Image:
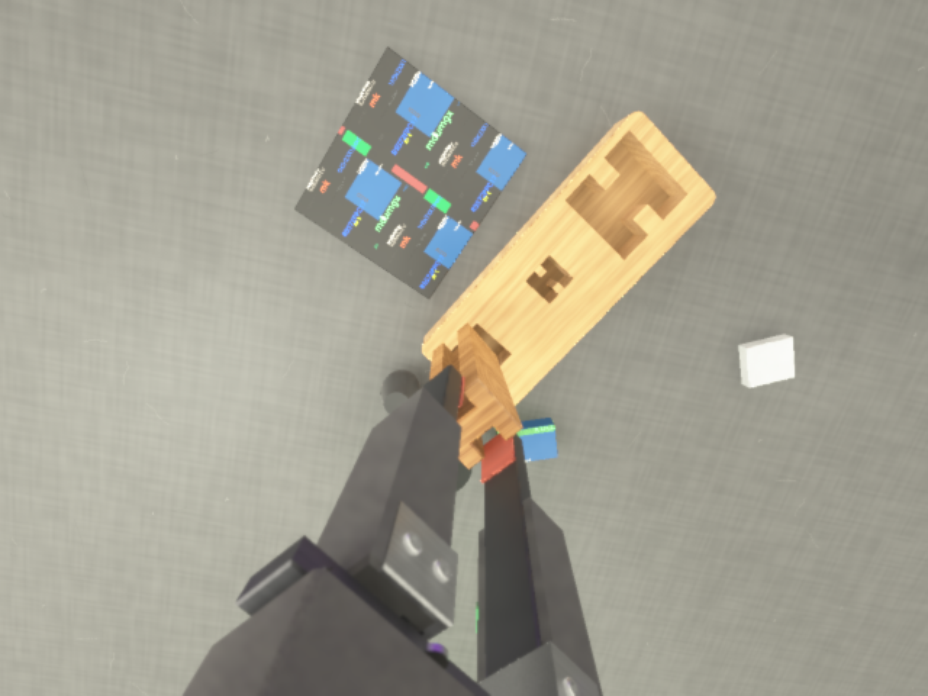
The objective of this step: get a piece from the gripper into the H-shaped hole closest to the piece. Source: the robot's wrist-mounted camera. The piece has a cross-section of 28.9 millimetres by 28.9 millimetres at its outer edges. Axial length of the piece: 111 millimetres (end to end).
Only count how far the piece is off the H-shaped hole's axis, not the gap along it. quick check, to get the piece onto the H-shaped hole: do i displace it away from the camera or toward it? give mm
away from the camera, 9.0 mm

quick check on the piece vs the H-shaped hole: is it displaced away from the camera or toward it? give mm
toward the camera, 9.0 mm

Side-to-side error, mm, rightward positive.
-8.6 mm

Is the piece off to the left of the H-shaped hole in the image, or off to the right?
It's off to the left.

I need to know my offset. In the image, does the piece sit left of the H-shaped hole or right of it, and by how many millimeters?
Left of it, 8.6 mm

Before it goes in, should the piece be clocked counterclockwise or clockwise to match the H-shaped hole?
counterclockwise

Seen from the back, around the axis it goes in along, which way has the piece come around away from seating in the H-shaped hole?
Clockwise
